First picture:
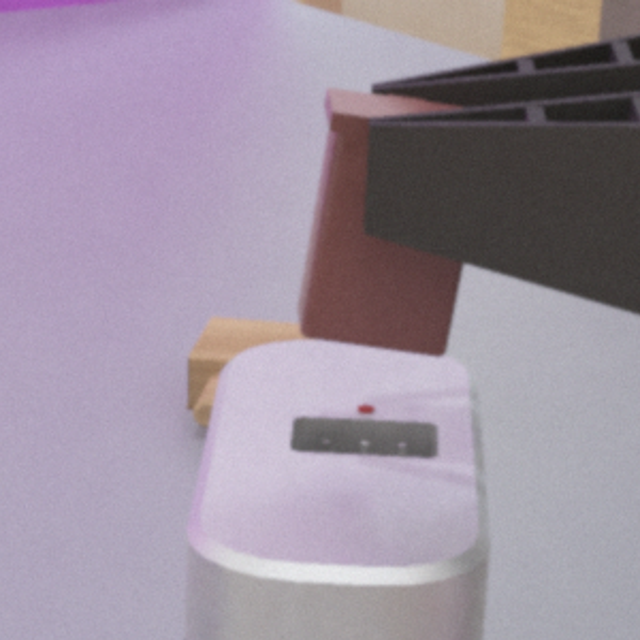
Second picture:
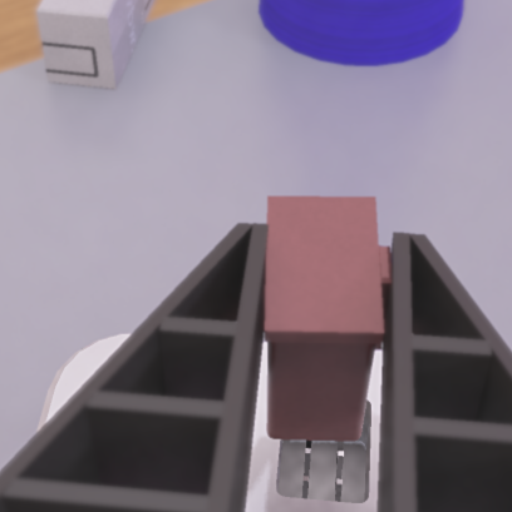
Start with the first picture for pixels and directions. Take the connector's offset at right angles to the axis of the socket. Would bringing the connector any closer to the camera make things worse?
Yes

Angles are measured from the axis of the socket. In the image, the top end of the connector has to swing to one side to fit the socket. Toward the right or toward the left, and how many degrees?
Toward the left, 7.2°

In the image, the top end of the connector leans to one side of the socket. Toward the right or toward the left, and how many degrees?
Toward the right, 7.2°

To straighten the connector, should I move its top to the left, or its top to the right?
Top to the left
